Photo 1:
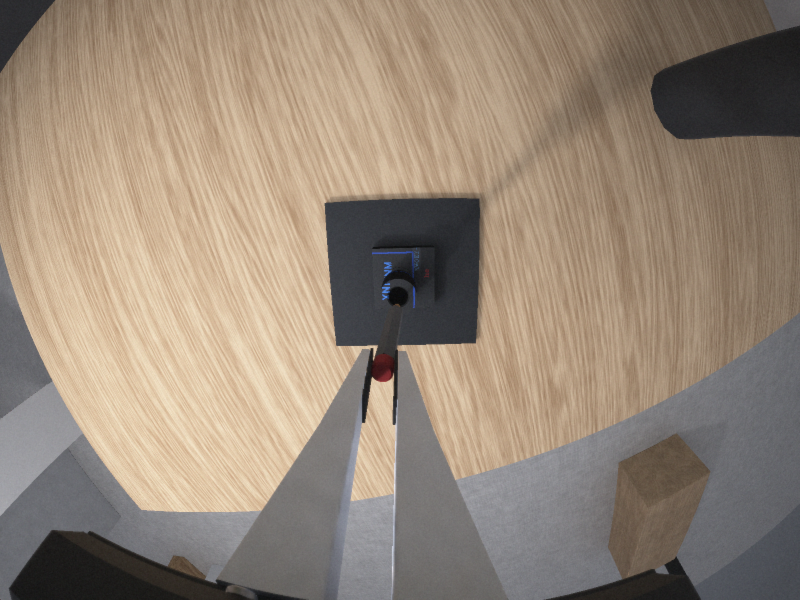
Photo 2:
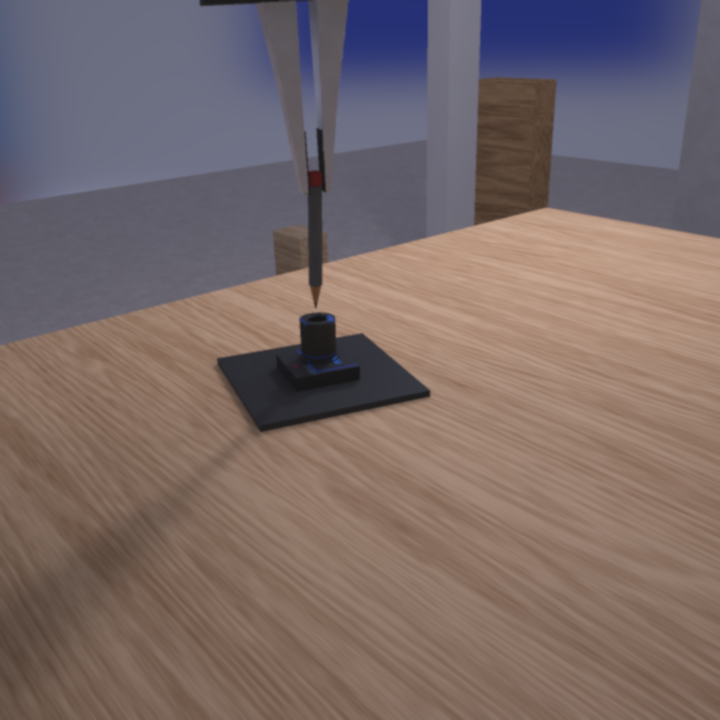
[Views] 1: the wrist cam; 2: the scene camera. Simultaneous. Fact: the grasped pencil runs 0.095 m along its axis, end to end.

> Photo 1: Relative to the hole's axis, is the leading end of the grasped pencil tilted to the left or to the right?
right

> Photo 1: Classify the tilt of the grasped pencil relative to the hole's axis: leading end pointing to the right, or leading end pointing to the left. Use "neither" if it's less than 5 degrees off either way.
neither

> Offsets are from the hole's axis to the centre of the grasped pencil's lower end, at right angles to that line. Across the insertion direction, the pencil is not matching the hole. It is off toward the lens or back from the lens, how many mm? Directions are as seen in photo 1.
Back from the lens, 2.9 mm.

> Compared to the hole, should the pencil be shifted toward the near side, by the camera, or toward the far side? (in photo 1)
Toward the near side, 2.9 mm.

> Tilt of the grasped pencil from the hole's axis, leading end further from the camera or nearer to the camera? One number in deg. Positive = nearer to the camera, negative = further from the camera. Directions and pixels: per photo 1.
0

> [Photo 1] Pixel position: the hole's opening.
(398, 297)

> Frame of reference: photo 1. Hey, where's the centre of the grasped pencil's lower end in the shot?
(397, 304)

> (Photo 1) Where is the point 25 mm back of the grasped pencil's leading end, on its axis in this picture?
(394, 316)

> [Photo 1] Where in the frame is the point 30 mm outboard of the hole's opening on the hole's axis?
(396, 311)

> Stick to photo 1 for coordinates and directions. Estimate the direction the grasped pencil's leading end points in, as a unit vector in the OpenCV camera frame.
[0.07, -0.30, 0.95]

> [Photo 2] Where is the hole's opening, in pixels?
(317, 318)

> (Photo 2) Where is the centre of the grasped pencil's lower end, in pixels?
(315, 308)

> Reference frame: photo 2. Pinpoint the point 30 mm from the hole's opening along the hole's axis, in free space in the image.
(315, 277)

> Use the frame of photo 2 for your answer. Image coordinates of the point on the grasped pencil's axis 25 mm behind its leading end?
(315, 274)

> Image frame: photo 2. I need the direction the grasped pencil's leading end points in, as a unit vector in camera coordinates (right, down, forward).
[-0.01, 0.92, 0.39]

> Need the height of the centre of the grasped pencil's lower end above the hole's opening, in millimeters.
6.6

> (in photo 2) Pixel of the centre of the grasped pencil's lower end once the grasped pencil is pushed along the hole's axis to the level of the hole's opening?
(316, 317)

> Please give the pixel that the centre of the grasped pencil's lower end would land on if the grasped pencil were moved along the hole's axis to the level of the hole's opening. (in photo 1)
(398, 301)

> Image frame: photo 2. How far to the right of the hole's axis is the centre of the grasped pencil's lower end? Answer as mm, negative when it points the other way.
-0.7
